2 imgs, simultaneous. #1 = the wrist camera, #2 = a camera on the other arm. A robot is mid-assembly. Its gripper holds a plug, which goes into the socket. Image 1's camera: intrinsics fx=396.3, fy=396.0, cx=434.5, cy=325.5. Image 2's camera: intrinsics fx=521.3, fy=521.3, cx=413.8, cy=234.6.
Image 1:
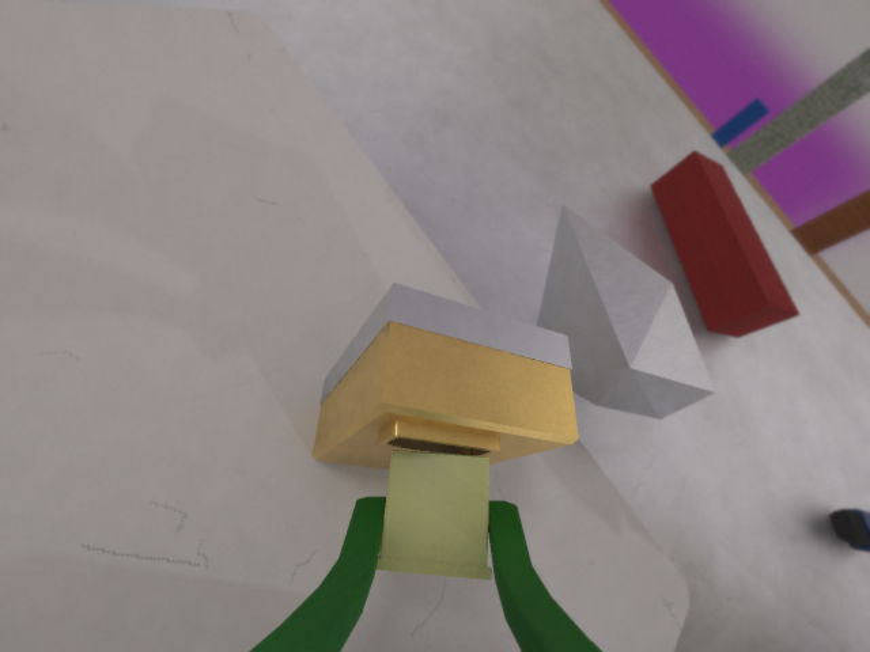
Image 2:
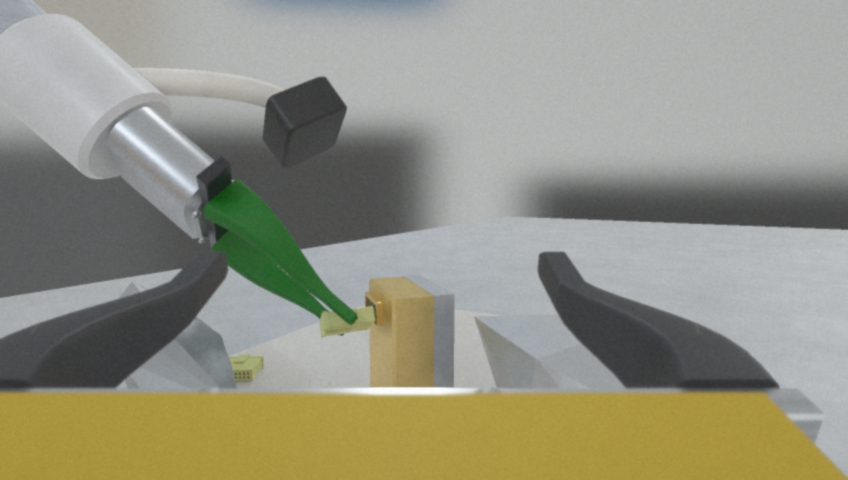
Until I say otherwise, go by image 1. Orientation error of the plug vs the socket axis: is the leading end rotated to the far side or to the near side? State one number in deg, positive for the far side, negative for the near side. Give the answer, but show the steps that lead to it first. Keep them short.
If it were straight, the plug would be seen about 79° from end-on
It's seen about 82° from end-on
Its back end leans 82 - 79 = 3° to the far side, so its leading end points to the near side
Answer: -3
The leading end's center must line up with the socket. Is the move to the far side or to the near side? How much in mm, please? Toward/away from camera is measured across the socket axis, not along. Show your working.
Image 1: leading end at (440, 455), socket at (439, 447)
Image 2: leading end at (370, 318), socket at (370, 308)
Let g be the gap along the axis, d the offset away from image 1's camera, and s the offset to the right in image 1
s ≈ 0.4 mm
In image 1 it looks 1.7 mm out along the axis: 0.98 g + 0.2 d = 1.7
In image 2 it looks 5.0 mm across the axis (down is positive): 0.98 d - 0.21 s = 5.0
Solving: g = 0.7 mm, d = 5.2 mm
Answer: 5.2 mm to the near side
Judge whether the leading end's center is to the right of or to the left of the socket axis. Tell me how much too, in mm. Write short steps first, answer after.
Leading end at (440, 455), socket at (439, 447)
Gap along the axis ≈ 0.7 mm
Pushed straight in, it lands at (440, 452)
Its miss has a component of 1.6 px right
Scale that way ≈ 4.21 px/mm
Offset = 1.6 / 4.21 = 0.4 mm
Answer: 0.4 mm right
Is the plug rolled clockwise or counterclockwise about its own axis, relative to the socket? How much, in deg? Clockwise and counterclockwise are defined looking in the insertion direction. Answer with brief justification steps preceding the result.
Across its leading end, its midline runs from (393, 451) to (488, 459)
Matched to the socket, that would run from (396, 448) to (480, 461)
So it's rolled about 27° counterclockwise
Answer: 27° counterclockwise
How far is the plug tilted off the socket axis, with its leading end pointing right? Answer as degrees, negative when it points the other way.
2
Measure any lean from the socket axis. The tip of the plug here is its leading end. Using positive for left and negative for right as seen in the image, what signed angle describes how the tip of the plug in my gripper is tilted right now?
-2°
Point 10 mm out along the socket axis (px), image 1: (437, 494)
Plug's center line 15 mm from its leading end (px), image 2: (340, 322)
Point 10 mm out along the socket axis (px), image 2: (351, 309)
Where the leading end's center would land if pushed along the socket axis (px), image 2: (371, 318)
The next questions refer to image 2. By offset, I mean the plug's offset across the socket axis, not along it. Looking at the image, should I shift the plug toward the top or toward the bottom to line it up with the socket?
Shift it toward the top of the image.
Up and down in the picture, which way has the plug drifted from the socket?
Down
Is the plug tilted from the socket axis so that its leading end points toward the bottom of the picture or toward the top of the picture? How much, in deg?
3° up
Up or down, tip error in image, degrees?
Up 3°
